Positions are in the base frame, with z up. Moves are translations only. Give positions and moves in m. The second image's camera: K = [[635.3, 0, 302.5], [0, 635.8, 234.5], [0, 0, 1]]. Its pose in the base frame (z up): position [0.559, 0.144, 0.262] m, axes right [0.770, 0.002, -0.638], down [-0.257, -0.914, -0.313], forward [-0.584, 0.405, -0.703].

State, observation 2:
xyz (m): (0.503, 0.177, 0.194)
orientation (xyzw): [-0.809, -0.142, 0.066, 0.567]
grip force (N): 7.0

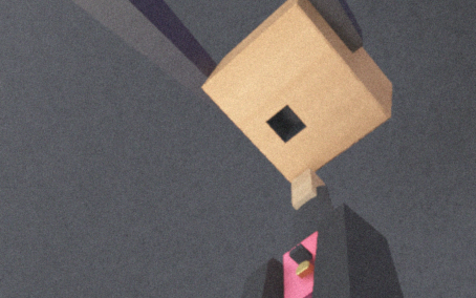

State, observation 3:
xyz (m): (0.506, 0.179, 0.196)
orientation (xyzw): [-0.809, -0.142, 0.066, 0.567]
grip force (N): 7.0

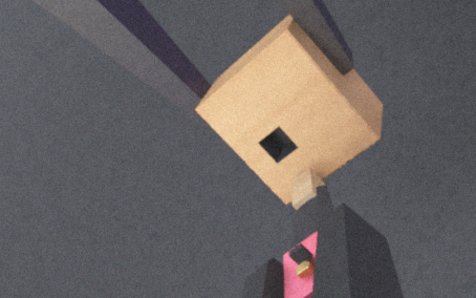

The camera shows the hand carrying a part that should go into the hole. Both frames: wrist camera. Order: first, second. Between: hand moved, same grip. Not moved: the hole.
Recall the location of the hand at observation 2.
(0.503, 0.177, 0.194)
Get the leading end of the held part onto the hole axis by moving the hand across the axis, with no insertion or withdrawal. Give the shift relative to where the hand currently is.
(-0.001, 0.004, 0.007)
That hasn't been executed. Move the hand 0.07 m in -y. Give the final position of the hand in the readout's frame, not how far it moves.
(0.506, 0.109, 0.196)
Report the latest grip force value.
7.0 N
